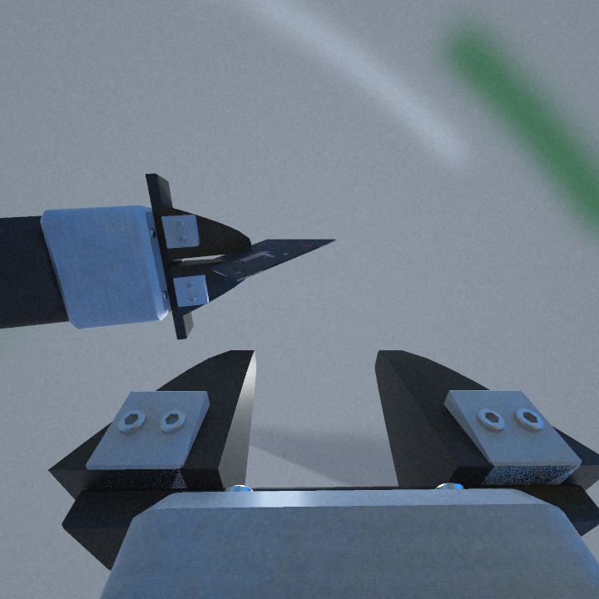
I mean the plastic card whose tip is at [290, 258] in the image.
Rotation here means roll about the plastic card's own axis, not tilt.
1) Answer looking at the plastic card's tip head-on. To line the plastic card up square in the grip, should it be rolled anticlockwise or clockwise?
clockwise
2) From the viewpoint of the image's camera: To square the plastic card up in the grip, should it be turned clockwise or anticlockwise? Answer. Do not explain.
clockwise
